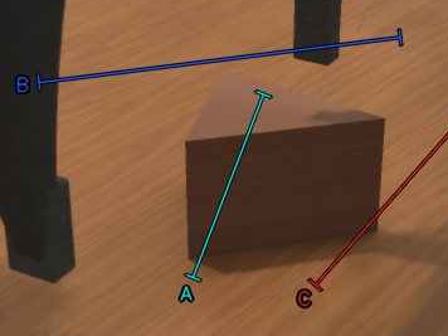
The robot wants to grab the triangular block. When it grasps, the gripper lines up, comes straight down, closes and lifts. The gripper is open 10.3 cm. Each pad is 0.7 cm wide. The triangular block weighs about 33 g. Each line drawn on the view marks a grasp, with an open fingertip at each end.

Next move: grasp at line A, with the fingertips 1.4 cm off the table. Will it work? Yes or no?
Yes
